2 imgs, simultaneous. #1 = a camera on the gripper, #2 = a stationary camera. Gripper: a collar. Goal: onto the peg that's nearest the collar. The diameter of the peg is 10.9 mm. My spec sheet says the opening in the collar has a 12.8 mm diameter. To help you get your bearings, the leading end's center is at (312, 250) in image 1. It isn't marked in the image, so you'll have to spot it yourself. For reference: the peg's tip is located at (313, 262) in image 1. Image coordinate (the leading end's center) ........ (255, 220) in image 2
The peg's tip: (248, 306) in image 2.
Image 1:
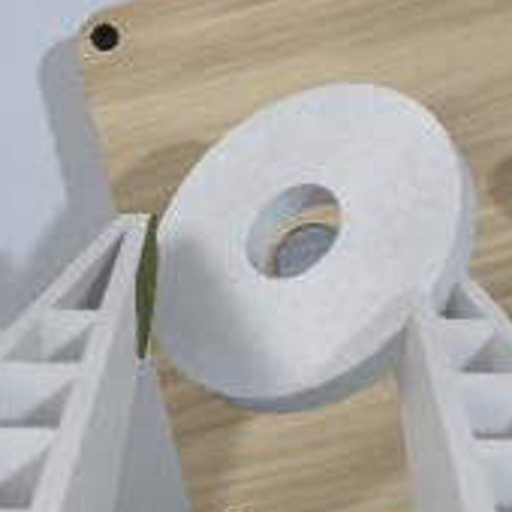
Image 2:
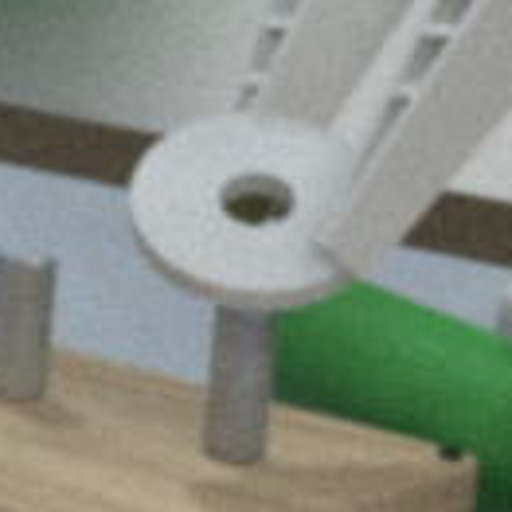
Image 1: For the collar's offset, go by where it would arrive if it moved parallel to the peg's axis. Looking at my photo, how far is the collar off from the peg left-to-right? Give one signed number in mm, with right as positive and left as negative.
+0.8 mm
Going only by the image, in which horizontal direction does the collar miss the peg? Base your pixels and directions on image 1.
Rightward
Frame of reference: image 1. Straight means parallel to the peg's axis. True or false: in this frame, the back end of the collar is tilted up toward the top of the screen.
True
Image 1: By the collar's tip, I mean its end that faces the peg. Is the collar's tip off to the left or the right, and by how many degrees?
The right, 25°
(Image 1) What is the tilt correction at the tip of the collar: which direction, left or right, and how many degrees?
Left, 25°
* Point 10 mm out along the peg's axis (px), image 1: (308, 251)
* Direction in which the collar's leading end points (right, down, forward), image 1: [0.52, 0.50, 0.69]
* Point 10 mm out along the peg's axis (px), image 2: (253, 247)
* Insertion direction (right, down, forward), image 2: [-0.09, 0.96, 0.26]
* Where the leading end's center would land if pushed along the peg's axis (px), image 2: (247, 305)
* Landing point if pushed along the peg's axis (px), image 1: (320, 265)
